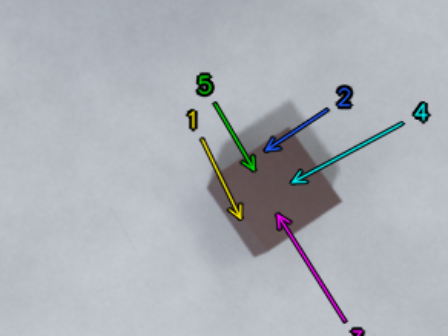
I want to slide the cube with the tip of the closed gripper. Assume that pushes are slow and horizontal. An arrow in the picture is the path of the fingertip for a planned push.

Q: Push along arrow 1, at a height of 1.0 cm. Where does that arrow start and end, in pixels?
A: From [202, 139] to [240, 218]

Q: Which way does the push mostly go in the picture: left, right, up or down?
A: down

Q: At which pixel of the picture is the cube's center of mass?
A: [270, 194]

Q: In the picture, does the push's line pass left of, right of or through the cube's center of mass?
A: Left of it

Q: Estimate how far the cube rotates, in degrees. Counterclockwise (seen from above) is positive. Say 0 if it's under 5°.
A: 35
